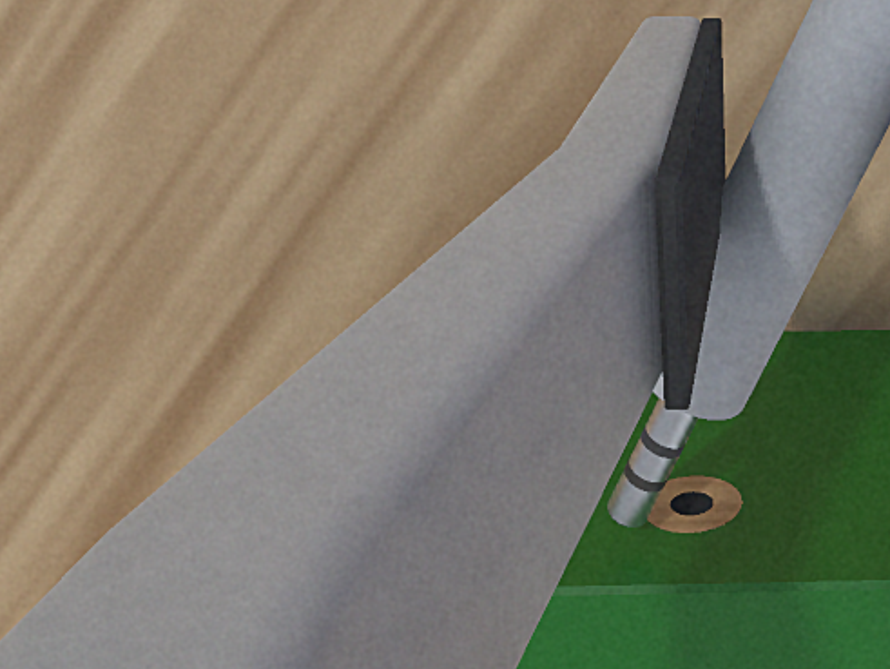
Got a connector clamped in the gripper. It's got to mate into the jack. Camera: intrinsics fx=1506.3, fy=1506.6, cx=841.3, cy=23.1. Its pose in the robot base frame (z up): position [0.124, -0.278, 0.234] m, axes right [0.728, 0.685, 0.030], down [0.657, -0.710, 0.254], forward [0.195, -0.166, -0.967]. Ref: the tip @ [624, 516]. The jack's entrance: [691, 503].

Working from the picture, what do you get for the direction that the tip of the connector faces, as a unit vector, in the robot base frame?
[0.31, -0.95, -0.08]
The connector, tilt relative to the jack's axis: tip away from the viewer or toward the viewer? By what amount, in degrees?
Away, 8 degrees
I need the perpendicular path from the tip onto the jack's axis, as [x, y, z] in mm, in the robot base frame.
[3.6, 3.4, -5.7]
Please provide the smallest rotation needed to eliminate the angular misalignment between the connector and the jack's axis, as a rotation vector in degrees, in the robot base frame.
[-3, -3, 25]
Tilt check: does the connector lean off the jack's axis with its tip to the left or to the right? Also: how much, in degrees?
Left, 24 degrees
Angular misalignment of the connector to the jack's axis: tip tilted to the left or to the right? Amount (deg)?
Left, 24 degrees
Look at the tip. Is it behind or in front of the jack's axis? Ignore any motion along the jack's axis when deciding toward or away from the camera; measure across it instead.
In front
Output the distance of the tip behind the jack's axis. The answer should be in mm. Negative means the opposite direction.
-5.1
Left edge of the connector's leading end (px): [610, 512]
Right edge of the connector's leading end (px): [638, 520]
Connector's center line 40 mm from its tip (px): [831, 102]
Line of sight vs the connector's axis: 53 degrees
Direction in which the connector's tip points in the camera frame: [-0.42, 0.86, 0.29]
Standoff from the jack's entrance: 2.6 mm
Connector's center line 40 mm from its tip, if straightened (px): [604, 42]
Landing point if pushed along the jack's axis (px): [625, 544]
